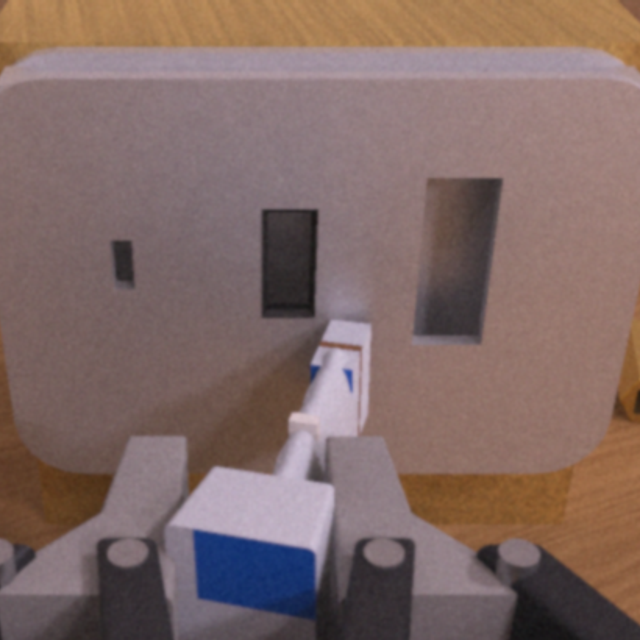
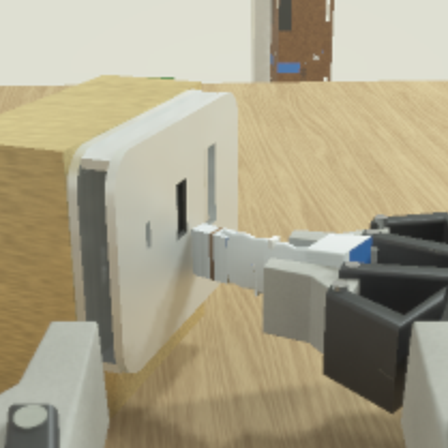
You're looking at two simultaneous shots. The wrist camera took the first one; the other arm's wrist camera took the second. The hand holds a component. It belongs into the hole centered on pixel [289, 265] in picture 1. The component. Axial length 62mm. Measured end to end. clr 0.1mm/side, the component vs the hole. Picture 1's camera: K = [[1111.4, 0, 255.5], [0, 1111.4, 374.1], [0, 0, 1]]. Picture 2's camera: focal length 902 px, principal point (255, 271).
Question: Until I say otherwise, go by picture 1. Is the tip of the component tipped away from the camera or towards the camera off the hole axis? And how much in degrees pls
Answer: 3° away
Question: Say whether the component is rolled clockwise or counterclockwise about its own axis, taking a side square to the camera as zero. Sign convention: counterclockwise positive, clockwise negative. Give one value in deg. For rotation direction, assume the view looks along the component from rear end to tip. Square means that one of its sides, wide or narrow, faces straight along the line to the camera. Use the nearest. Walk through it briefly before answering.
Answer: Across its tip, its midline runs from (332, 362) to (369, 367)
Square to the camera, that would run from (333, 358) to (368, 371)
So it's rolled about 17° counterclockwise
Answer: 17
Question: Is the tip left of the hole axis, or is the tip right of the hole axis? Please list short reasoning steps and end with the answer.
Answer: Tip at (350, 364), hole at (289, 265)
Gap along the axis ≈ 1.2 mm
Pushed straight in, it lands at (350, 361)
Its miss has a component of 51.8 px right
Scale that way ≈ 6.26 px/mm
Offset = 51.8 / 6.26 = 8.3 mm
Answer: right
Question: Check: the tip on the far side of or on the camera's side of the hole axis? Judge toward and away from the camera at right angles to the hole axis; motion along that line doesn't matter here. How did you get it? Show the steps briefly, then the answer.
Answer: Picture 1: tip at (350, 364), hole at (289, 265)
Picture 2: tip at (197, 249), hole at (181, 209)
Let g be the gap along the axis, d the offset away from picture 1's camera, and s the offset to the right in picture 1
s ≈ 8.3 mm
In picture 1 it looks 16.7 mm out along the axis: 0.47 g + 0.88 d - 0.04 s = 16.7
In picture 2 it looks 7.0 mm out along the axis: 0.93 g + 0.17 d + 0.33 s = 7.0
Solving: g = 1.2 mm, d = 18.7 mm
Answer: far side
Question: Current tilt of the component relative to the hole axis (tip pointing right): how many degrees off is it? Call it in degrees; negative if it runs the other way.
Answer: 16
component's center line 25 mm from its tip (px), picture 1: (315, 453)
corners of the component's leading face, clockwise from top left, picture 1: (333, 319), (370, 324), (367, 408), (331, 403)
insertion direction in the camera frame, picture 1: [0.00, -0.55, 0.83]
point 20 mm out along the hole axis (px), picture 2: (239, 216)
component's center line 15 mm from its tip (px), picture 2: (232, 258)
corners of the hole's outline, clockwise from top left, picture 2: (177, 187), (184, 181), (186, 230), (178, 237)
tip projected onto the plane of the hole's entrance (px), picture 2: (194, 248)
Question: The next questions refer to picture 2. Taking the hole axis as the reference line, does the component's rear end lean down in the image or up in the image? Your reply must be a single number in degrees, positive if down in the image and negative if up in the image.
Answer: 5
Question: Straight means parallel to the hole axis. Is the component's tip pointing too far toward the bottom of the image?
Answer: No
